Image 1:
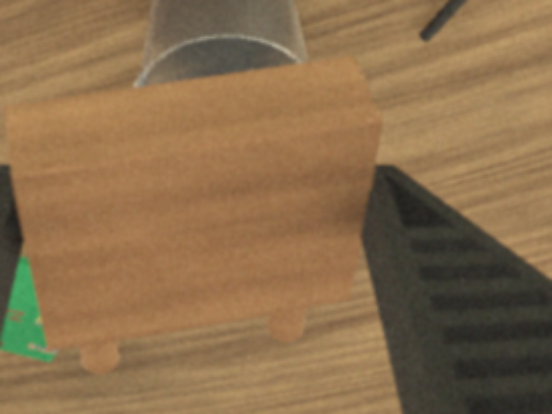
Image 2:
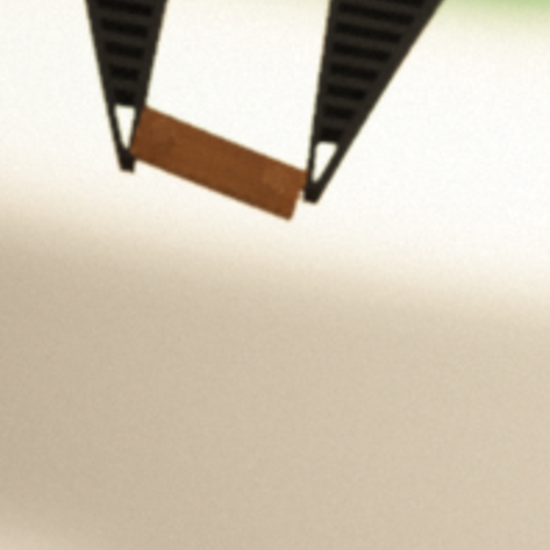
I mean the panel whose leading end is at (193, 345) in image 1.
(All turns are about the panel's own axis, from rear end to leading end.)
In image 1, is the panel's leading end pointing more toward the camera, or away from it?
away
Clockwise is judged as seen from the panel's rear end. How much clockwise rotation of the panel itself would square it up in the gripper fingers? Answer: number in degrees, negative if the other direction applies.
11
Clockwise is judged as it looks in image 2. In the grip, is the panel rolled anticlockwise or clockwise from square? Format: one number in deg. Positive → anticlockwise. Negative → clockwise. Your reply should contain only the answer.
-11
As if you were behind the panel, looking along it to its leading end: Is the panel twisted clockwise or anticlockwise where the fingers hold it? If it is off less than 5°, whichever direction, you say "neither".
anticlockwise
